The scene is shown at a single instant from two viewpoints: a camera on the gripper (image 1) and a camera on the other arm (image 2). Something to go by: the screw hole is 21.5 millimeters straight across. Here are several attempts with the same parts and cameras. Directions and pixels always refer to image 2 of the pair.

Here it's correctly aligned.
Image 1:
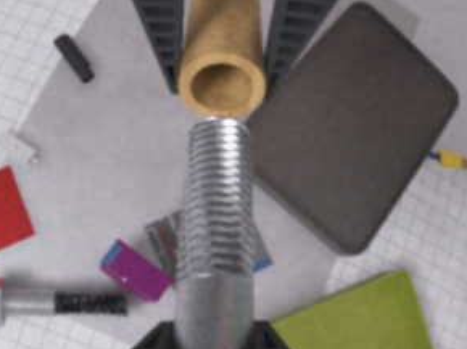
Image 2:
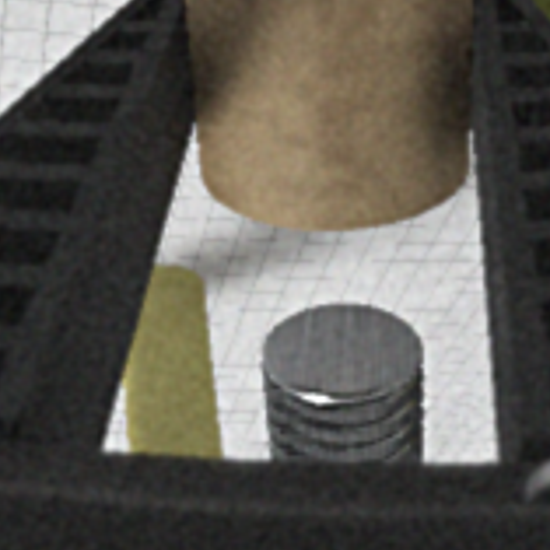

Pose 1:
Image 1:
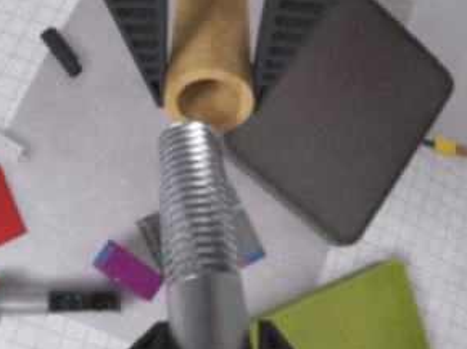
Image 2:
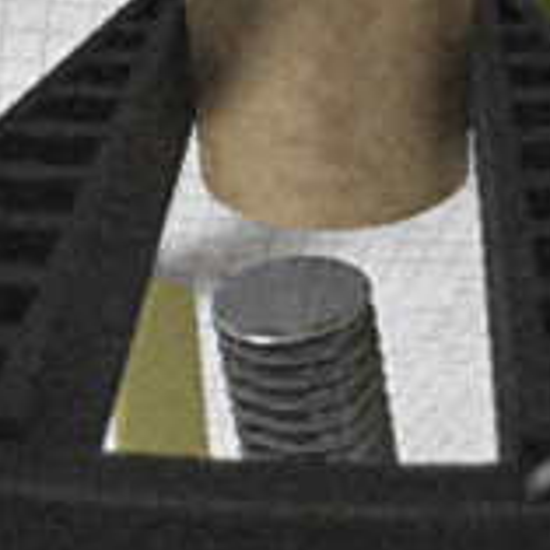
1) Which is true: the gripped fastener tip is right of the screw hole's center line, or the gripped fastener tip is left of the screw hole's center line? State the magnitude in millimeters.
5.8 mm left

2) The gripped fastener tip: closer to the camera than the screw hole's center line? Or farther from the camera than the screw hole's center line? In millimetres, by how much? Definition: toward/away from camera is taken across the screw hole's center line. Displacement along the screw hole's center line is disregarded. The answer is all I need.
1.4 mm farther

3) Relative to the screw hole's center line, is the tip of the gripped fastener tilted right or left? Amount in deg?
5.7° left
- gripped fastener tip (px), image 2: [289, 291]

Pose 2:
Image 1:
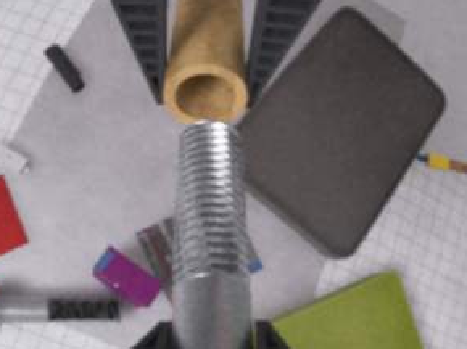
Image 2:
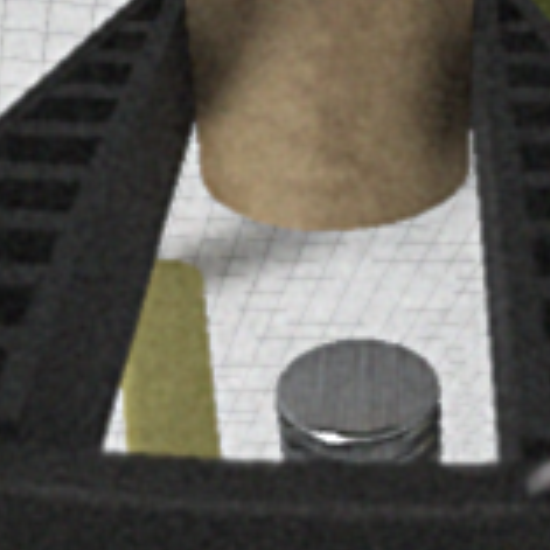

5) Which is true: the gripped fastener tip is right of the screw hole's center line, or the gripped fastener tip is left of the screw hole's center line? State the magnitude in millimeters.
1.6 mm right

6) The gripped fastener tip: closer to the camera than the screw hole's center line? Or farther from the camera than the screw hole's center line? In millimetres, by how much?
4.5 mm closer

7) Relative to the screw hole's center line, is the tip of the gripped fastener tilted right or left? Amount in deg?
1.2° left
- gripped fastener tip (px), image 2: [357, 382]

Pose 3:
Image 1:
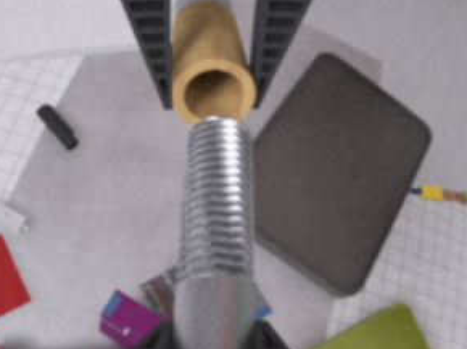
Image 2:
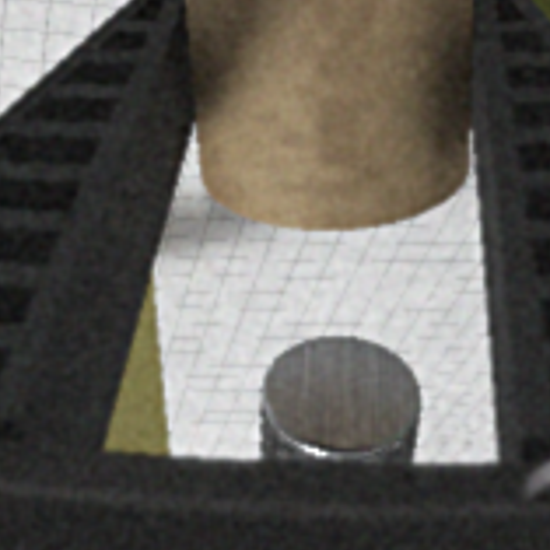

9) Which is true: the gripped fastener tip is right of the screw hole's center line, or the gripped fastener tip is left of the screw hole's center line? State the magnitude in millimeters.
0.2 mm left

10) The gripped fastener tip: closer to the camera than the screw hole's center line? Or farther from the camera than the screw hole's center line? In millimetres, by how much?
1.8 mm closer

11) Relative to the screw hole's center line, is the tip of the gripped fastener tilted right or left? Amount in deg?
4.3° right
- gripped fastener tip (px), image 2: [341, 389]

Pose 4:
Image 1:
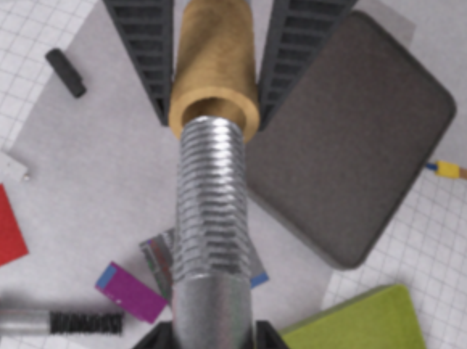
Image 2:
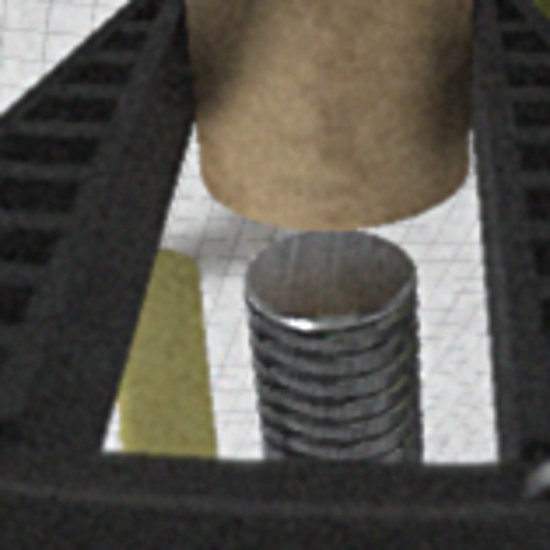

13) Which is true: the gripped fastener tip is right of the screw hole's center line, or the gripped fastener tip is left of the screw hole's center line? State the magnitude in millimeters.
1.1 mm left

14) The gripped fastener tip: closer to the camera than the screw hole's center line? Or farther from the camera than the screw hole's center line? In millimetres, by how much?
3.6 mm closer

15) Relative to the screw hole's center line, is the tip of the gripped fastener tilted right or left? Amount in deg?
1.4° left
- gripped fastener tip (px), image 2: [329, 270]

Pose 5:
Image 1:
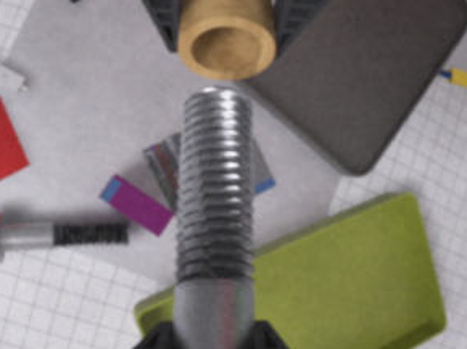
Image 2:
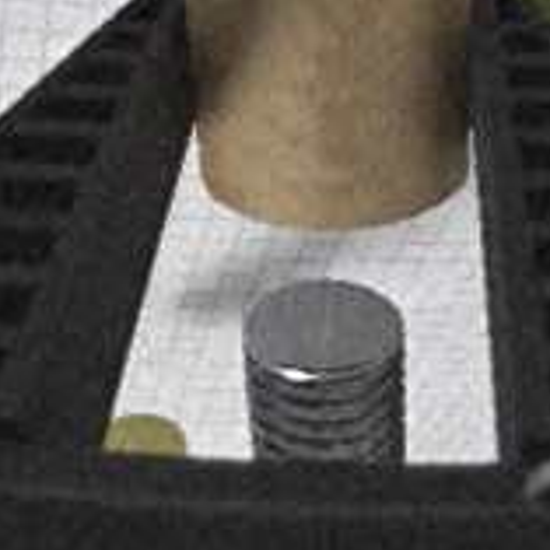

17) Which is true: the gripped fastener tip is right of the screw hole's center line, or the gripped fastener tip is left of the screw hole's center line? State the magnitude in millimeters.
2.2 mm left

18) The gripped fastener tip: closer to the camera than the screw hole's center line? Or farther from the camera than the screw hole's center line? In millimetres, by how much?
0.4 mm farther

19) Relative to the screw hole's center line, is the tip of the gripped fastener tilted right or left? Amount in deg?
0.1° right
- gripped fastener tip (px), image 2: [322, 321]
